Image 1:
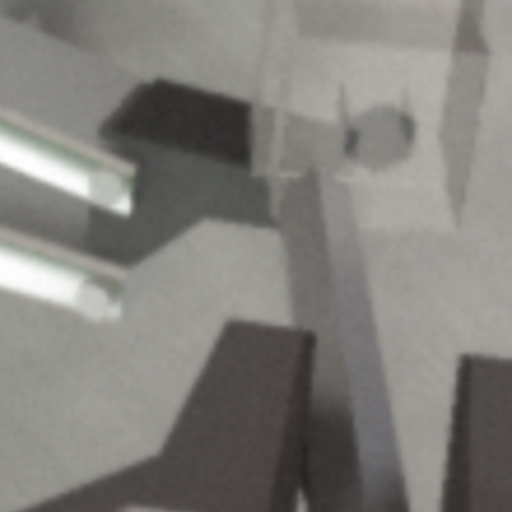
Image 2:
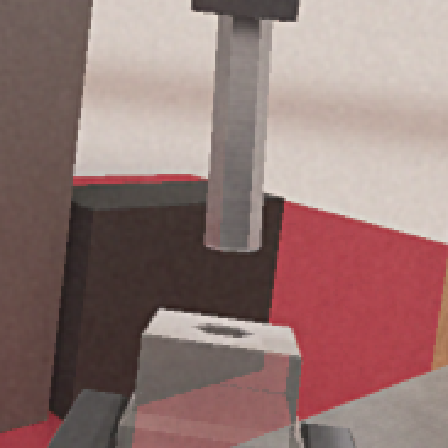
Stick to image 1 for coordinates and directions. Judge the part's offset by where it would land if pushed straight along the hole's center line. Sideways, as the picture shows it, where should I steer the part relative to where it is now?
Further right

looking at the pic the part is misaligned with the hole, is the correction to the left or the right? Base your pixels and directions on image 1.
to the right

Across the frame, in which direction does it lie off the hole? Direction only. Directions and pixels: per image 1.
left

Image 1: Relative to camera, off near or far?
Near

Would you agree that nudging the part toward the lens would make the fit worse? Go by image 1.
Yes

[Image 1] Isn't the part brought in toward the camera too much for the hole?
Yes

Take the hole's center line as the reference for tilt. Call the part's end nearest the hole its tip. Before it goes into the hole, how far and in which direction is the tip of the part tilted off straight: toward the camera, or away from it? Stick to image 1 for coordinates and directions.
3.3° away from the camera

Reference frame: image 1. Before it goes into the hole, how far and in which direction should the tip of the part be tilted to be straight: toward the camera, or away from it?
3.3° toward the camera
